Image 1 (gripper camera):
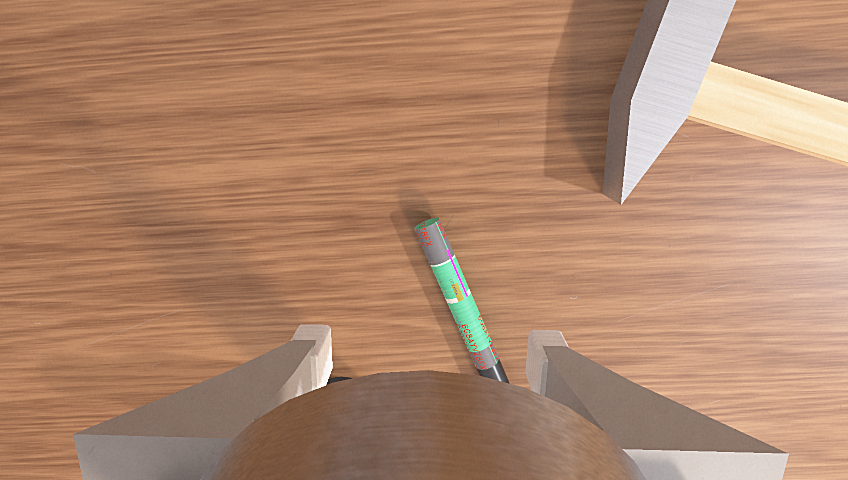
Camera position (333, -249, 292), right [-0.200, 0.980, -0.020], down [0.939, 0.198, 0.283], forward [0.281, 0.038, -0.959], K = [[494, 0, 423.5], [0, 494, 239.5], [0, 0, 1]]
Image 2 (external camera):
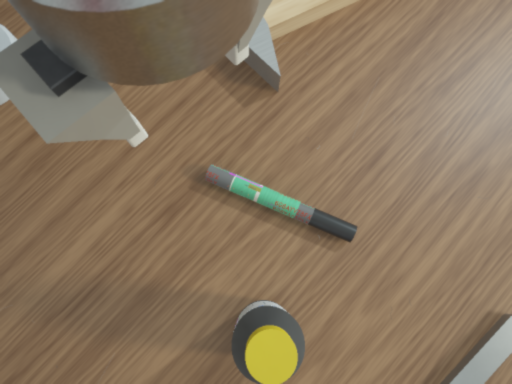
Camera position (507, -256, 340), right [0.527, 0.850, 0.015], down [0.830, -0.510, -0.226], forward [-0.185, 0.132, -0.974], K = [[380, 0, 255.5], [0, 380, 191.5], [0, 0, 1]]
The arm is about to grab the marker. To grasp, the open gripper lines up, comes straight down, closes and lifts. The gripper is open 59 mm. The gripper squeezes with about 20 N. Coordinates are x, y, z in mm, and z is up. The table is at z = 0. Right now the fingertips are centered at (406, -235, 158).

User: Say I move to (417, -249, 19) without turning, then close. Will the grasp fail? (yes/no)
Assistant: yes

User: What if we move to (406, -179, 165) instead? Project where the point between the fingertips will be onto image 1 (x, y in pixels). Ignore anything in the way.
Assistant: (617, 399)

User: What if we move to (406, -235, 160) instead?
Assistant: (428, 354)

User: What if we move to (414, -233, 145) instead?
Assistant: (432, 351)

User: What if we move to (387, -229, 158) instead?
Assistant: (463, 297)

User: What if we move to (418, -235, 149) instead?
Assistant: (422, 367)

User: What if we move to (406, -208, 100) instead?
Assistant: (494, 293)

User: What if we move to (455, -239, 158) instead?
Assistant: (386, 477)

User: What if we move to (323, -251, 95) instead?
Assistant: (433, 64)
